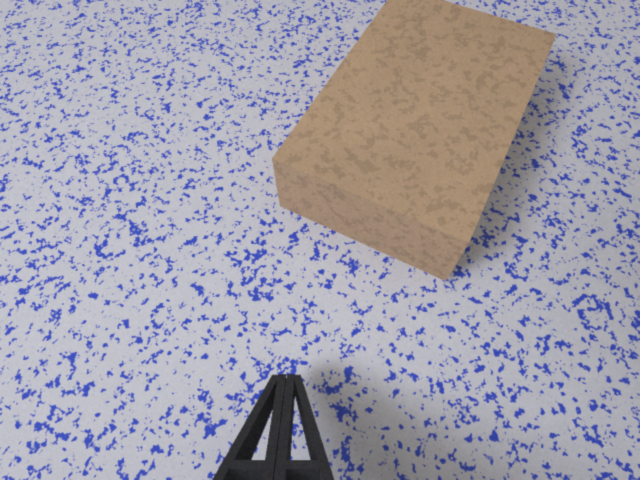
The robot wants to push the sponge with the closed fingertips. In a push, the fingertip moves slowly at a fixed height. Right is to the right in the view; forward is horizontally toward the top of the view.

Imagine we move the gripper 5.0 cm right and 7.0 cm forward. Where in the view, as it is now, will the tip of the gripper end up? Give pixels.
(442, 165)

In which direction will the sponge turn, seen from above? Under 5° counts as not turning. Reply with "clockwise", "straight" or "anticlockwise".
anticlockwise

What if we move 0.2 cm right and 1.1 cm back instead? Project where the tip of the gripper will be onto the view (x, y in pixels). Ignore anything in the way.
(292, 426)
